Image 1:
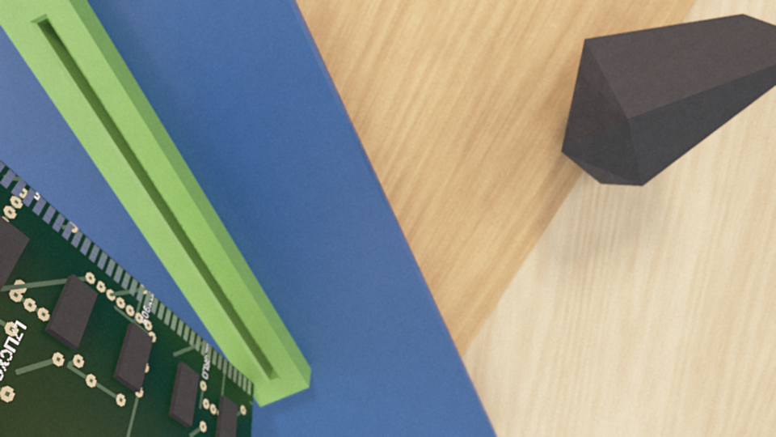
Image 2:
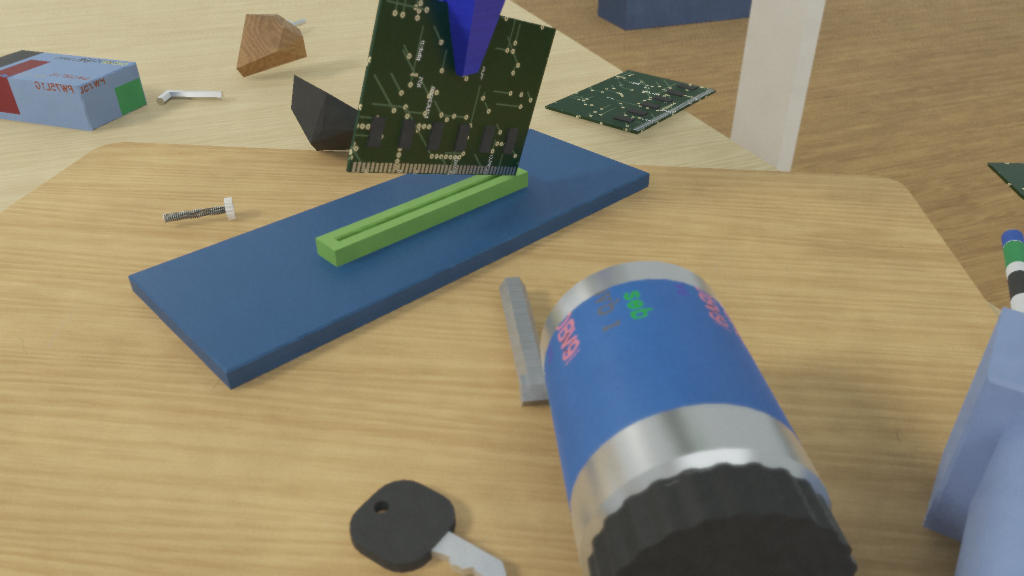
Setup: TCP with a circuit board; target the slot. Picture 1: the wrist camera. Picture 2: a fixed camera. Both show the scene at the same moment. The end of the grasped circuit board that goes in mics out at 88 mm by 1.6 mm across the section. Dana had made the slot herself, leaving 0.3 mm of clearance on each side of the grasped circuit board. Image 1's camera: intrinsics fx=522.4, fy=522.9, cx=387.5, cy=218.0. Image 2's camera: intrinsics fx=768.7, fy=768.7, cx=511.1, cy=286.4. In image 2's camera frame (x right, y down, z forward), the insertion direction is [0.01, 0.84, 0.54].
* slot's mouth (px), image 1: (173, 226)
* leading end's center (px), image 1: (125, 273)
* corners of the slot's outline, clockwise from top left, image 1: (39, 31), (50, 26), (275, 374), (266, 377)
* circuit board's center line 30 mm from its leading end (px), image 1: (75, 423)
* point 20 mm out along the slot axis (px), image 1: (137, 270)
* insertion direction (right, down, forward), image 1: [-0.06, -0.37, 0.93]
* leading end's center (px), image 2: (439, 173)
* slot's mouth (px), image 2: (430, 202)
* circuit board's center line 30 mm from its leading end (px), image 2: (457, 99)
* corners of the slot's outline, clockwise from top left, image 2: (339, 236), (504, 170), (507, 172), (342, 239)
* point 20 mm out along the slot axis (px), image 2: (426, 156)
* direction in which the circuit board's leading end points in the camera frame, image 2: [-0.26, 0.90, 0.36]
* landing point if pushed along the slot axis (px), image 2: (441, 206)
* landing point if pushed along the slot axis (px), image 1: (152, 242)
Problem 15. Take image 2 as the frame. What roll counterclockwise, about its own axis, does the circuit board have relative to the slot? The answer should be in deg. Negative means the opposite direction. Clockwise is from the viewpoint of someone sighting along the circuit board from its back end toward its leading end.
0.5
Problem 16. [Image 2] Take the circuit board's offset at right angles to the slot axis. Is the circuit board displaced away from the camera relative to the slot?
No
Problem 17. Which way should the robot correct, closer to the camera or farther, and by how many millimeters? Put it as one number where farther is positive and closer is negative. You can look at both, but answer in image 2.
+4 mm
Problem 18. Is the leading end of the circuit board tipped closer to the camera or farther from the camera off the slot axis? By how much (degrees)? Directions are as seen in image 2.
closer, 9.4°
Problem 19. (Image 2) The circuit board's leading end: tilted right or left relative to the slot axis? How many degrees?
left, 16.7°
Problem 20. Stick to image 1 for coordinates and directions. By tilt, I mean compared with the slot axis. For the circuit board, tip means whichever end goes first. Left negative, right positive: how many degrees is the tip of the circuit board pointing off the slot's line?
-4.8°
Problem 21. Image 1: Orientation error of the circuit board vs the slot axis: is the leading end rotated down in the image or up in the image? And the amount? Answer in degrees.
up, 18.4°
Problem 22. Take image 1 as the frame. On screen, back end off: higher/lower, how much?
Lower, 18.4°
